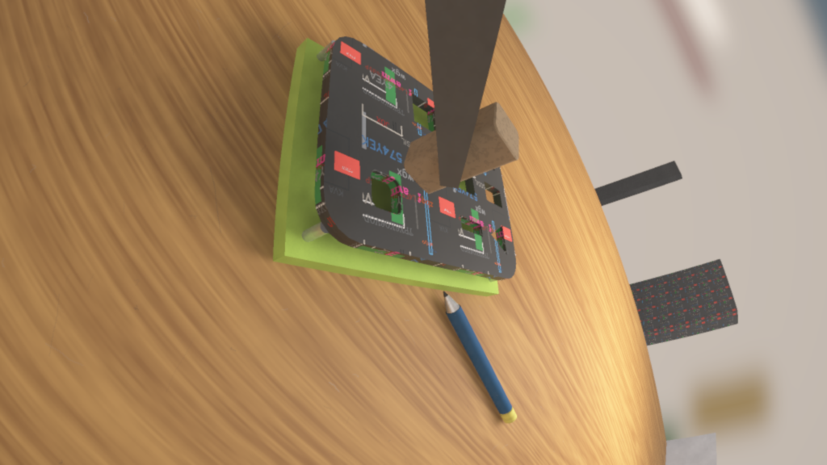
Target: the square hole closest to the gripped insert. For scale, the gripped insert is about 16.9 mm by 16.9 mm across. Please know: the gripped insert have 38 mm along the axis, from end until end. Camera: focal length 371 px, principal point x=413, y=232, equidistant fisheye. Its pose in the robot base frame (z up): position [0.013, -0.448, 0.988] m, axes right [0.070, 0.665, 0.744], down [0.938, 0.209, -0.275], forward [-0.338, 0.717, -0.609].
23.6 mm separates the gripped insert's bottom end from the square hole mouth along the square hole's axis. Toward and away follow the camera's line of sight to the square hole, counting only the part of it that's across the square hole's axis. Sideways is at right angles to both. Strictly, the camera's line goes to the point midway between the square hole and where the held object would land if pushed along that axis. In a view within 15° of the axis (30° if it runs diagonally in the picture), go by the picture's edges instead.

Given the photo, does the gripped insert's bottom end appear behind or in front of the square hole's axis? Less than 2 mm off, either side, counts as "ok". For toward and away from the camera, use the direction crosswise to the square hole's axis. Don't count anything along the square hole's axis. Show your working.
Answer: Tip at x=419, y=167, square hole at x=386, y=192
Gap along the axis ≈ 23.6 mm
Pushed straight in, it lands at x=377, y=188
Its miss has a component of 6.5 px toward the viewer
Scale that way ≈ 1.48 px/mm
Offset = 6.5 / 1.48 = 4.4 mm
Final answer: In front
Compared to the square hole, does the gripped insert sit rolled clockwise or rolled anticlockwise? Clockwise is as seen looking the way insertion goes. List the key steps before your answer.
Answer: Across its tip, its midline runs from x=407, y=153 to x=432, y=180
Matched to the square hole, that would run from x=406, y=160 to x=432, y=174
So it's rolled about 23° clockwise
Final answer: Clockwise
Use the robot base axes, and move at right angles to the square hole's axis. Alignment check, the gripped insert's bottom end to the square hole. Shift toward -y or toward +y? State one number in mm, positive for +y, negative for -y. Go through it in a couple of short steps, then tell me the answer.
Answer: Move toward the bottom of the picture ≈ 3.0 mm, along [0.82, 0.58, 0.00]
Move away from the viewer ≈ 4.4 mm, along [-0.58, 0.82, 0.00]
y: 3.0 × 0.58 + 4.4 × 0.82 = 5.3 mm
Final answer: +5.3
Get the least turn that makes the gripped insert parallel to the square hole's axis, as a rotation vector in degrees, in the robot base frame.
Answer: [2, -1, 0]
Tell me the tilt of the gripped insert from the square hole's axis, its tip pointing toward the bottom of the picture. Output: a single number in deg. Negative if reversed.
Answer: -2
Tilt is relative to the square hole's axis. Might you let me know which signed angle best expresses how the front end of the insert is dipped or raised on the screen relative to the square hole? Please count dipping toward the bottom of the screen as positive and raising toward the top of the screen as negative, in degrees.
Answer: -2°
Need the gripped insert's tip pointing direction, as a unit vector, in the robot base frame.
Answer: [-0.02, -0.04, -1.00]
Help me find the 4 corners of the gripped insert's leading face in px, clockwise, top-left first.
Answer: x=411, y=141, x=435, y=167, x=428, y=195, x=402, y=168
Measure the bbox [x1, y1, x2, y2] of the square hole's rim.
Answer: [371, 168, 401, 215]
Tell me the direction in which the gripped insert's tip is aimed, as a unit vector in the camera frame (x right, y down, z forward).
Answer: [-0.77, 0.25, 0.59]
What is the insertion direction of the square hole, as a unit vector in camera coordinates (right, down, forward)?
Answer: [-0.74, 0.28, 0.61]
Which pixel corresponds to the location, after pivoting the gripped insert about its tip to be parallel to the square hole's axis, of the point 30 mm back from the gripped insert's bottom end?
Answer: x=485, y=136
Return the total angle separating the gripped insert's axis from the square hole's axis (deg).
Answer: 2 deg
